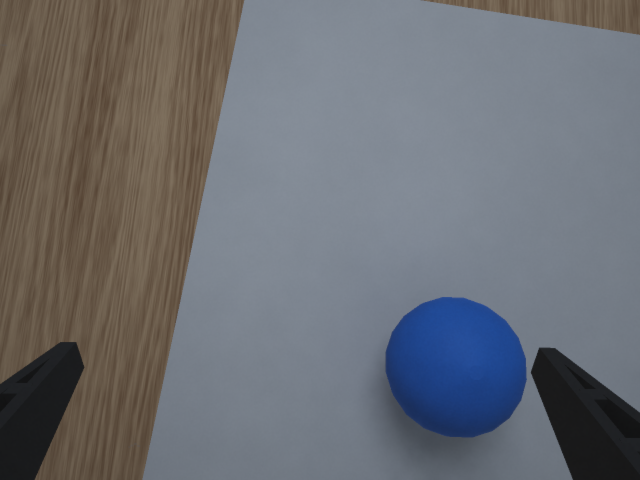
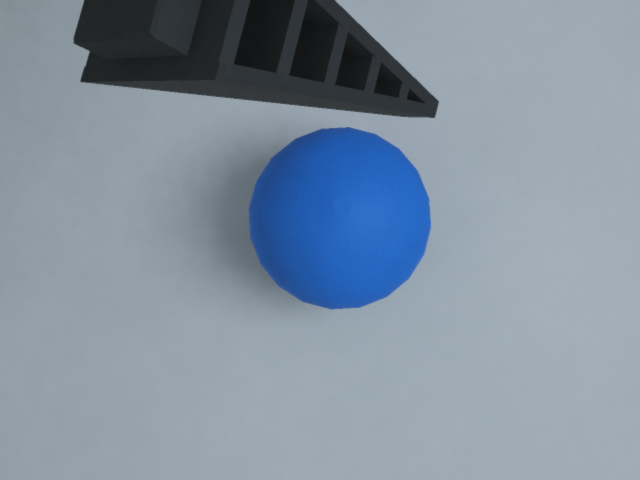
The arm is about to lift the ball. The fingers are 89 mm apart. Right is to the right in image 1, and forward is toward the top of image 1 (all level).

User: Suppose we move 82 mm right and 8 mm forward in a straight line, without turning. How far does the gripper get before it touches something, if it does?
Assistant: All the way
